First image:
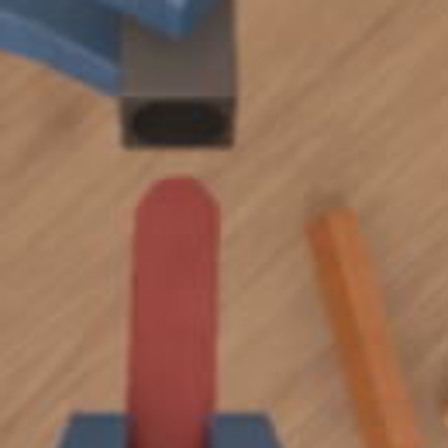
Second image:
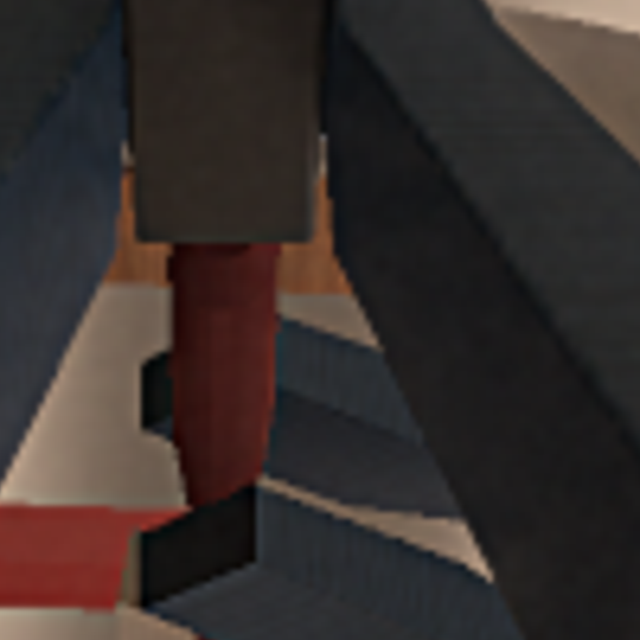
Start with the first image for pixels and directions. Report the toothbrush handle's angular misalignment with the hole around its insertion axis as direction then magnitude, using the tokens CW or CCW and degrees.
CCW 9
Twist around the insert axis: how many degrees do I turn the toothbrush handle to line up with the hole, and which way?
9°, clockwise
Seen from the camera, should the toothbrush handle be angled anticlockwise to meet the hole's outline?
No
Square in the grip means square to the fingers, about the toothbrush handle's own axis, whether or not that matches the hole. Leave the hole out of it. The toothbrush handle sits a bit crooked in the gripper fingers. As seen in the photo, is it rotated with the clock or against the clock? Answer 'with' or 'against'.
against
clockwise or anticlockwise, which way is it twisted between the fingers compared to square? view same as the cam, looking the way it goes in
anticlockwise
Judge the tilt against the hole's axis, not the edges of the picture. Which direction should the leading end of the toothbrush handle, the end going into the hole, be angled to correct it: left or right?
left
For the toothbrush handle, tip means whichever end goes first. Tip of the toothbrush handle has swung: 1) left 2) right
2
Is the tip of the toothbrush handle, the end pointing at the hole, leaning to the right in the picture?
Yes
